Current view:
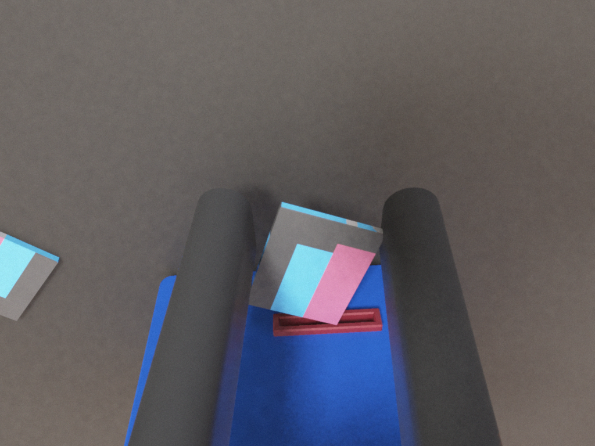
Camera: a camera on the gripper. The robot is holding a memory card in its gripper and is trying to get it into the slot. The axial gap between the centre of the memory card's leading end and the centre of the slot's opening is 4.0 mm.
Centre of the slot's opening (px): (327, 319)
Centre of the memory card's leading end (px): (291, 311)
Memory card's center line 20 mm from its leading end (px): (316, 257)
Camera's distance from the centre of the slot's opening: 13.7 cm
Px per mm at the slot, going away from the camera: 3.1
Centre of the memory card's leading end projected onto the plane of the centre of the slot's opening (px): (292, 322)

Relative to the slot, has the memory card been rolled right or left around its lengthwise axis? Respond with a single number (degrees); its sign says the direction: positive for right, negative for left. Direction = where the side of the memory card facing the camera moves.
-4

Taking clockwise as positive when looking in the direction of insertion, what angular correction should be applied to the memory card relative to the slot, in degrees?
-4°

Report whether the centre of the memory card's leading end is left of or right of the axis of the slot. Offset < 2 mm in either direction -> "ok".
Left

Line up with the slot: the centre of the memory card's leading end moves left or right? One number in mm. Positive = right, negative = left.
9.0

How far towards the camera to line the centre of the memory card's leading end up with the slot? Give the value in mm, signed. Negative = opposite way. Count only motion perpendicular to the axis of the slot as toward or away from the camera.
-0.7

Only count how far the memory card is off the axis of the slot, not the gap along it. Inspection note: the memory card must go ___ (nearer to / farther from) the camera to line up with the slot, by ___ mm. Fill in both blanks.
Farther from, 0.7 mm

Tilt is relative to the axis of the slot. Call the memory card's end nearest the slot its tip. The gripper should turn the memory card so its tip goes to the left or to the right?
So the tip goes to the right.

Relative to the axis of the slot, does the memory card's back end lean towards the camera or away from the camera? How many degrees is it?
1° away
